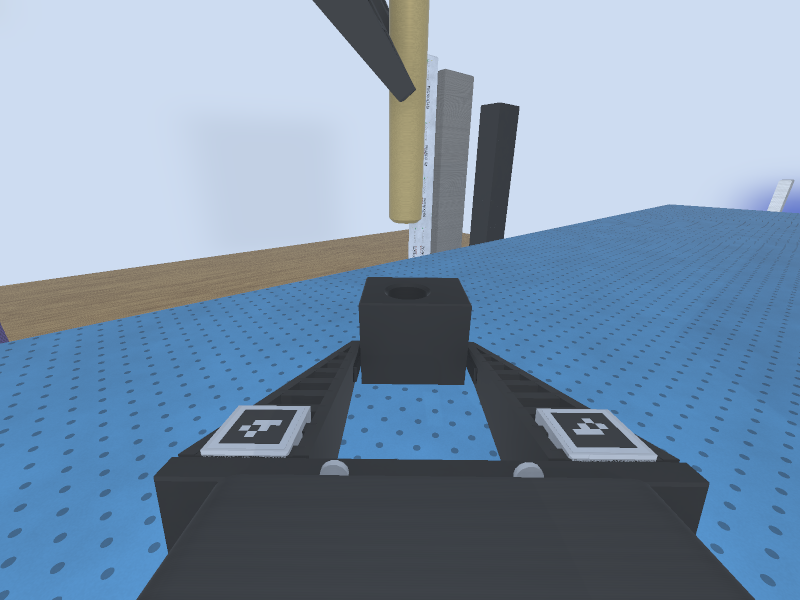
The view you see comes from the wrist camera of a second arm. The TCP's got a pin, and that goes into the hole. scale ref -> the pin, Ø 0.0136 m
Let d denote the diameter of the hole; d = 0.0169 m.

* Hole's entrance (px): [407, 290]
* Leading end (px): [405, 221]
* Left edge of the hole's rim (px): [387, 290]
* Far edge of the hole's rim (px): [407, 283]
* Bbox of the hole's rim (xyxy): [387, 283, 427, 298]
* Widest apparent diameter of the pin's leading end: 25 px
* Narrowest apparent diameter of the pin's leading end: 4 px
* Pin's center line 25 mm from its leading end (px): [406, 157]
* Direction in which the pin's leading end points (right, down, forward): [-0.01, 0.92, 0.39]
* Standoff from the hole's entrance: 27 mm
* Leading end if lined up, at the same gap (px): [408, 226]
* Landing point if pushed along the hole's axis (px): [404, 281]
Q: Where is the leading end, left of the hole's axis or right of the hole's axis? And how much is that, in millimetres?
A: 1 mm left
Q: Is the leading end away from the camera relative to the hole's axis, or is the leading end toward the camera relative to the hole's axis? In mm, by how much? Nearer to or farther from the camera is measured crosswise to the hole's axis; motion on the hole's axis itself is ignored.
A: 12 mm away
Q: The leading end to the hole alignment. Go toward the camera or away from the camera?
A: Toward
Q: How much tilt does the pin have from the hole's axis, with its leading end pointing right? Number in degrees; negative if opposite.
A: -0.1
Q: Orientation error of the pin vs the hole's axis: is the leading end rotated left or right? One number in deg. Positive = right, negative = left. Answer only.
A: -0.1
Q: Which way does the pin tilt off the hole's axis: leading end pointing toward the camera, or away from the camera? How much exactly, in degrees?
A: 0.4° away
